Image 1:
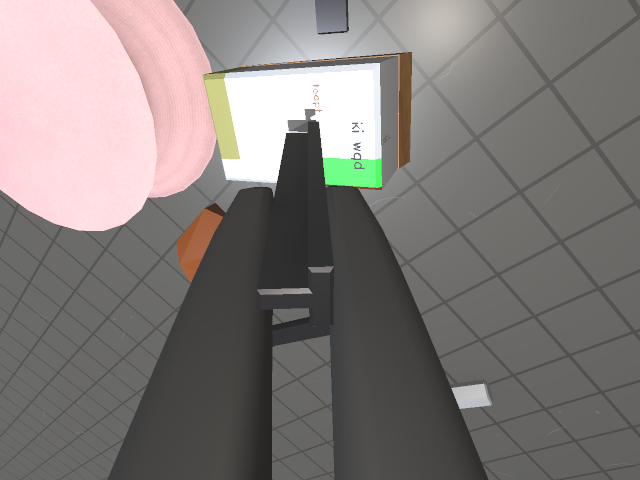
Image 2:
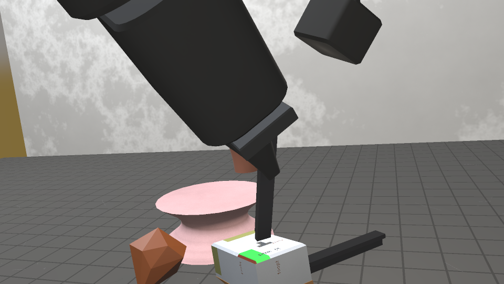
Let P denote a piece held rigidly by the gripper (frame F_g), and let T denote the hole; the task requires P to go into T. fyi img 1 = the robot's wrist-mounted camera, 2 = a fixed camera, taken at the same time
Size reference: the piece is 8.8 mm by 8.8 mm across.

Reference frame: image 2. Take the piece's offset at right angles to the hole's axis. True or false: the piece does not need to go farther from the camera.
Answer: False
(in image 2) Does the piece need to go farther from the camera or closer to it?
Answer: Farther from the camera, by 3.3 mm.
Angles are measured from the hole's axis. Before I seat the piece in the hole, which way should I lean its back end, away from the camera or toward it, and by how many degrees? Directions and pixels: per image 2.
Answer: Away from the camera, by 23 degrees.
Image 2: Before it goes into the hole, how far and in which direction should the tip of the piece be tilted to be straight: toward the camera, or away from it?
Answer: 23° toward the camera
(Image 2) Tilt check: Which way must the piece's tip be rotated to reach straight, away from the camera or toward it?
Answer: The tip must be rotated 23° toward the camera.
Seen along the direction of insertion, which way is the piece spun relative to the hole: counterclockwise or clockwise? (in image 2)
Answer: It's spun clockwise.
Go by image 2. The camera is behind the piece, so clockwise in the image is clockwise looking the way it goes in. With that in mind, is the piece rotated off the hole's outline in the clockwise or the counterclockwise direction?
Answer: It's rotated off in the clockwise direction.
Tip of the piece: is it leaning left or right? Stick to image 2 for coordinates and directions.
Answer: Left.
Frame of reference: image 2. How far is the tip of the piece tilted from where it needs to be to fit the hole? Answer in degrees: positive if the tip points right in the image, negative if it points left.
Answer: -10°
